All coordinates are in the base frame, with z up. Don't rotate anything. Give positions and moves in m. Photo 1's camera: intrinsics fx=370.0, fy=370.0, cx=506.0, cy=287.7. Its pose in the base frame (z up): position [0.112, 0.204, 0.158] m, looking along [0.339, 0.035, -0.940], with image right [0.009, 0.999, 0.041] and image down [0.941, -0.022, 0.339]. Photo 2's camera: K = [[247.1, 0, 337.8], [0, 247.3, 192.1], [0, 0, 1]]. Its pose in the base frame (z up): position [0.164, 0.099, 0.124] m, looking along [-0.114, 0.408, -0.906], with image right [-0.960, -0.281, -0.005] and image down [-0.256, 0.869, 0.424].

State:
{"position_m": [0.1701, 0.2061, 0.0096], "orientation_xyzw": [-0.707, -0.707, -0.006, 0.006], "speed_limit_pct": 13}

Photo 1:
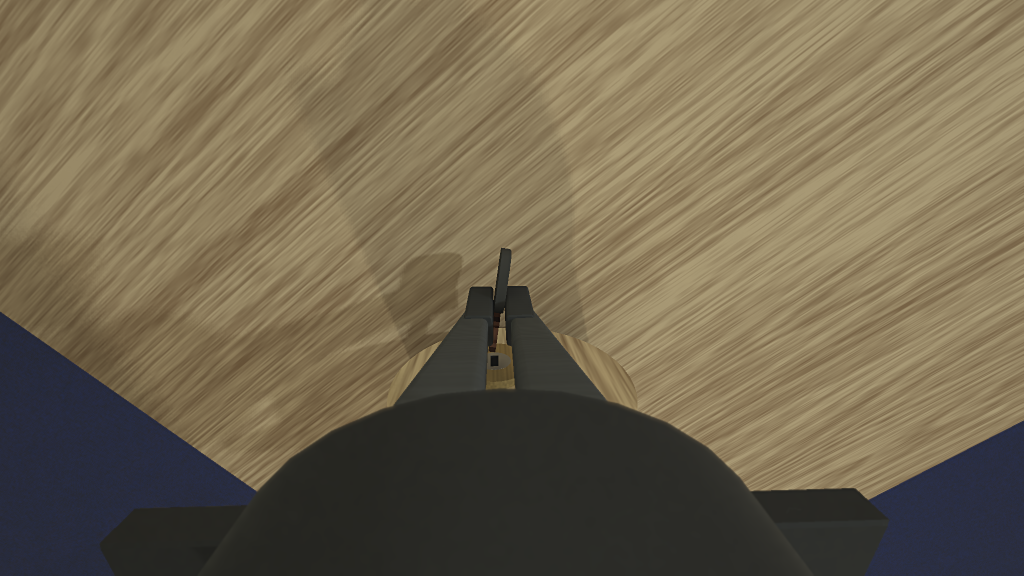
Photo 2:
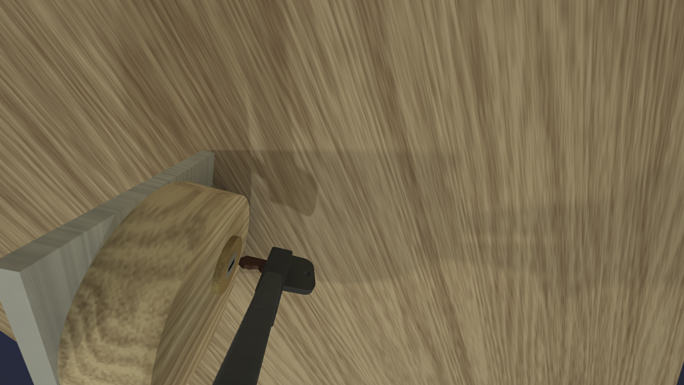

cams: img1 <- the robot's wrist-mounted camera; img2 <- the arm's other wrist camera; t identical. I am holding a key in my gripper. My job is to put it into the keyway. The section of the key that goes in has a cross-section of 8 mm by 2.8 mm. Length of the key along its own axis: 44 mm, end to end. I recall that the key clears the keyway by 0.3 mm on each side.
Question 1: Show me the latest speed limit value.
13%
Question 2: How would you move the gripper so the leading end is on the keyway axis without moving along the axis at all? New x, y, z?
[0.1701, 0.2071, 0.0128]
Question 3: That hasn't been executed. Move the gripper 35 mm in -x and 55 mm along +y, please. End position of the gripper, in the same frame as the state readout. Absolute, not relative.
[0.1351, 0.2611, 0.0096]
